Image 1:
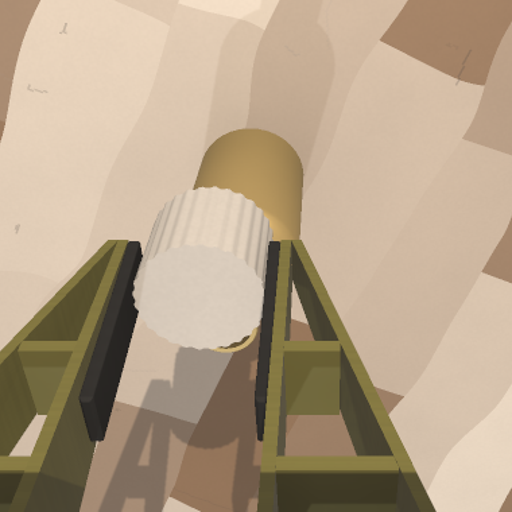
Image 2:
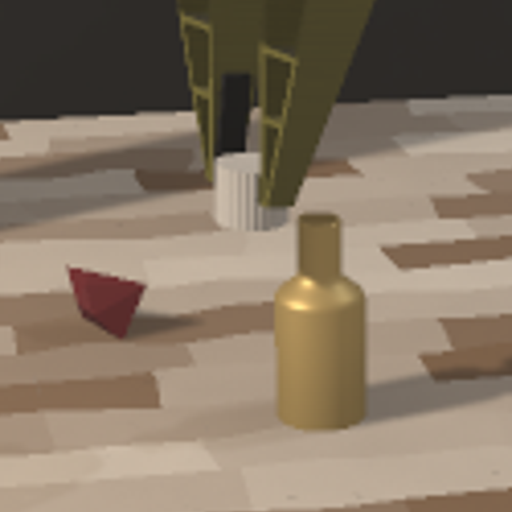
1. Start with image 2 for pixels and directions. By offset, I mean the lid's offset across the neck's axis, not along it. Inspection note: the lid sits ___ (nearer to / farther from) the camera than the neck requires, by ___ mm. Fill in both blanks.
Nearer to, 11.6 mm
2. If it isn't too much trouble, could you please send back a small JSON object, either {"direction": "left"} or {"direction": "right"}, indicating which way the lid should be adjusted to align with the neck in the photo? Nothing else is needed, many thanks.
{"direction": "right"}
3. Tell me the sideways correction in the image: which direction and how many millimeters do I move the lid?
Right, 17.4 mm
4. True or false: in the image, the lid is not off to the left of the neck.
False
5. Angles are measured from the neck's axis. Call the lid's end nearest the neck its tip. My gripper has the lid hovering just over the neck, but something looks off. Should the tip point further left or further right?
Further right.
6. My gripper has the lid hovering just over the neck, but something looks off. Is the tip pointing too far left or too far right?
Too far left.
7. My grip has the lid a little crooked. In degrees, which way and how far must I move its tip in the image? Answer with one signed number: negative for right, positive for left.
-2°
